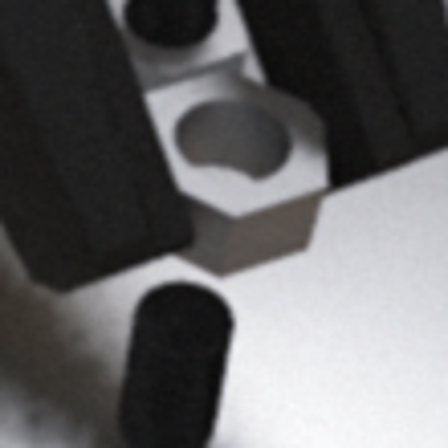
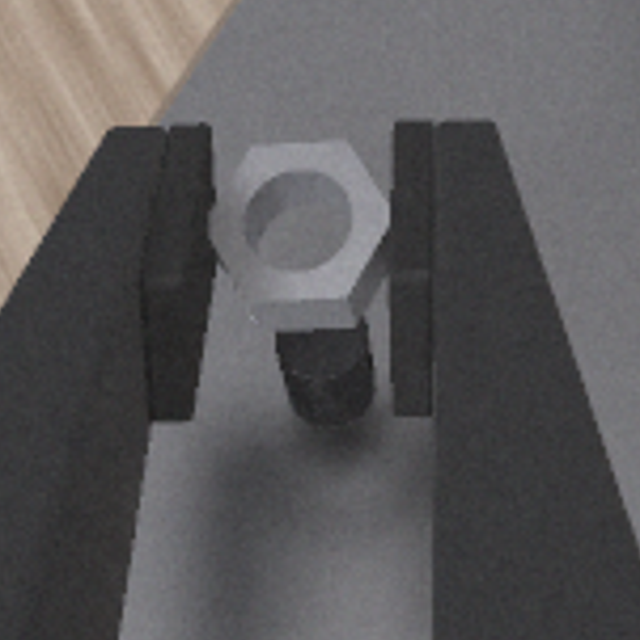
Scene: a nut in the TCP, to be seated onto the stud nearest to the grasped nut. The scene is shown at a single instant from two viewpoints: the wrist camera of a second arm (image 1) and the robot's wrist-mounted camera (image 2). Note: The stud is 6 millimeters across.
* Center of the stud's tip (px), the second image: (321, 333)
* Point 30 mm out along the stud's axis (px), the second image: (280, 132)
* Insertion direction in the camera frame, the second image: [0.01, 0.53, 0.85]
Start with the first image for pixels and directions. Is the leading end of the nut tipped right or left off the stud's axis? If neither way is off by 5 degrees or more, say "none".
none
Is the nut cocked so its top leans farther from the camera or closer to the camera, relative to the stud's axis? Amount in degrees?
2 degrees farther
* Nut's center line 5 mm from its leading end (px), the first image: (232, 141)
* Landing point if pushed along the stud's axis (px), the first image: (195, 331)
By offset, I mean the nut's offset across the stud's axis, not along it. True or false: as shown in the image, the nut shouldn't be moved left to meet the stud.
False
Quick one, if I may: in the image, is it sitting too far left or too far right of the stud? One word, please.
right
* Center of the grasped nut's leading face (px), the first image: (216, 208)
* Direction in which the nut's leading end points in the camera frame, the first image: [-0.04, 0.64, 0.77]
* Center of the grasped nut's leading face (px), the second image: (310, 253)
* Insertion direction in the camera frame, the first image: [0.01, 0.62, 0.79]
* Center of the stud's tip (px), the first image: (184, 315)
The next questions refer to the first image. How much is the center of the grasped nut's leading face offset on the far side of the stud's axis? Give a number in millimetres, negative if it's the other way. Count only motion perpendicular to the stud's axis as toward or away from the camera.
-1.0
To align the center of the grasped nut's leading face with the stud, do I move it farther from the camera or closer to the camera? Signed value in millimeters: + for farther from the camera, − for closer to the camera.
+1.0
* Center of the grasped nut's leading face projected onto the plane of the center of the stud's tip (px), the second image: (322, 314)
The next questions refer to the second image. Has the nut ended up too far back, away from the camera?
Yes
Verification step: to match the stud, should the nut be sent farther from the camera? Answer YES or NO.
NO
